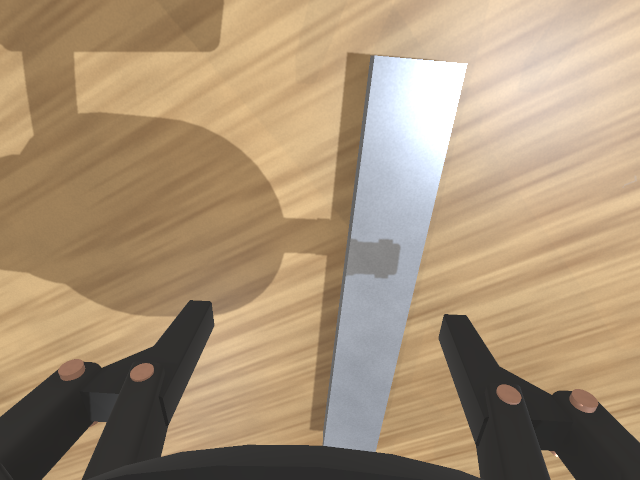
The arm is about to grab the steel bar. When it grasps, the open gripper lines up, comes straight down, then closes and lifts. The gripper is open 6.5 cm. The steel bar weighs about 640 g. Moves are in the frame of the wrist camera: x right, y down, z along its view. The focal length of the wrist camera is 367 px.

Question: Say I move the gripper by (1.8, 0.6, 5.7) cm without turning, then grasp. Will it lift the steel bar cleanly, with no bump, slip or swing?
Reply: Yes.
